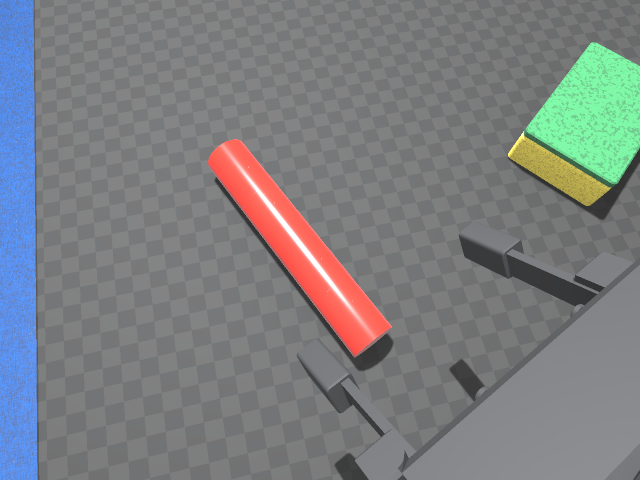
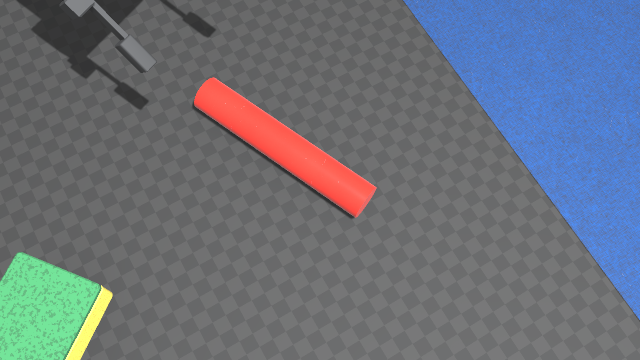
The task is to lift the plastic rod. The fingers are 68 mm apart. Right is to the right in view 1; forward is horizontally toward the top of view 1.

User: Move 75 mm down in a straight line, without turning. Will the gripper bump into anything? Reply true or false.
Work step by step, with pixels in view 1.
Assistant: Path of the gripper's tip: [395, 295] to [371, 334]
Height above the table: 105 mm to 31 mm
Nothing is in the way.
Answer: false
